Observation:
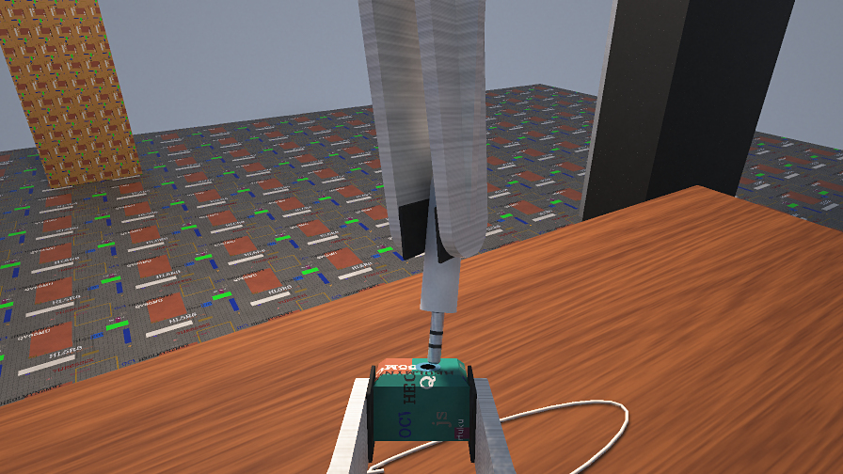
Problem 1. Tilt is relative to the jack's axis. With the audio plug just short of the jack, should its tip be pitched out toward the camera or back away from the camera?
Back away from the camera
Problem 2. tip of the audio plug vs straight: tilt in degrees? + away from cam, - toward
-8°
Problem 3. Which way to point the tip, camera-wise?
Away from the camera.
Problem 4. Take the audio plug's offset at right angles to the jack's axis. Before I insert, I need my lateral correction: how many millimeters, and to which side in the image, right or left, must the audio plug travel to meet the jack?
1.6 mm, left
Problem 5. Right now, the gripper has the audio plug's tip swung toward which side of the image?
Left
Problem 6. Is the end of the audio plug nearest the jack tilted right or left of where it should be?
left
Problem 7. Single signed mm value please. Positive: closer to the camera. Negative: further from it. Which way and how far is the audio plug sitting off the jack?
1.4
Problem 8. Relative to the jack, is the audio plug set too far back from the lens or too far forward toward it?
Too far forward toward the lens, 1.4 mm.
